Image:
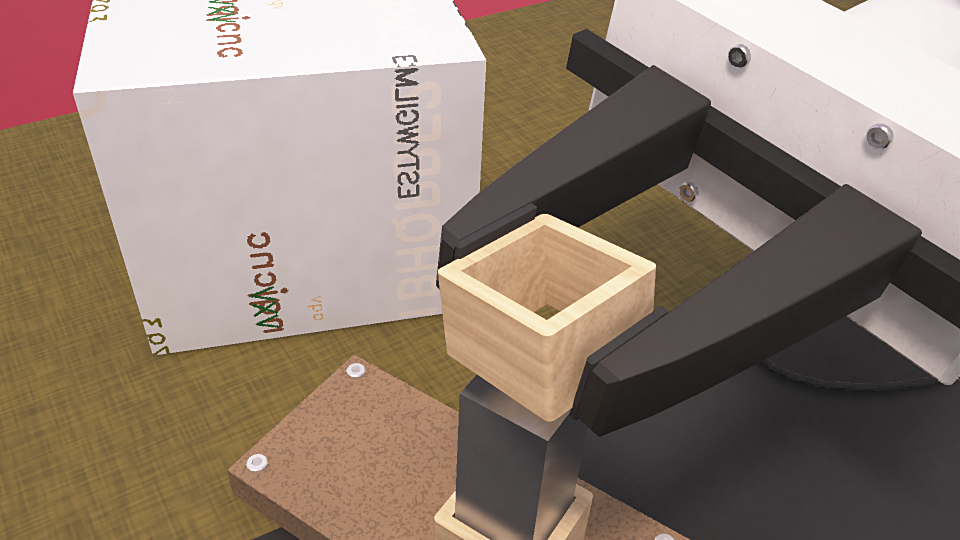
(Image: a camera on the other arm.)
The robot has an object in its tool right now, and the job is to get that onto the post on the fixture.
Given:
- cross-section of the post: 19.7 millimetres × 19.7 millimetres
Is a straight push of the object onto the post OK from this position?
Not yet. Tilt the object's tail end 7 degrees right and 6 degrees toward the camera, pivoting on its leading end. Turn it 14 degrees counterclockwise, as seen from its tail end. Move the object 2.7 mm left and 3.0 mm away from the camera. Then slide it straight on.

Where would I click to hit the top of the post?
(529, 384)

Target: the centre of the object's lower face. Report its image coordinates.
(548, 351)

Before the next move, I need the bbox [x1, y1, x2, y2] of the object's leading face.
[444, 290, 654, 425]

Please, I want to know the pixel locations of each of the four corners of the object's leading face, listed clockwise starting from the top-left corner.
(444, 353), (546, 290), (654, 348), (549, 425)

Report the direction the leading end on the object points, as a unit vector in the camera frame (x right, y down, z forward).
[0.07, 0.83, 0.55]

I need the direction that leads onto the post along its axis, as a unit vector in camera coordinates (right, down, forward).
[-0.04, 0.76, 0.65]

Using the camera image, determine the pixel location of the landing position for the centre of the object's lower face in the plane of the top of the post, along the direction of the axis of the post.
(541, 398)
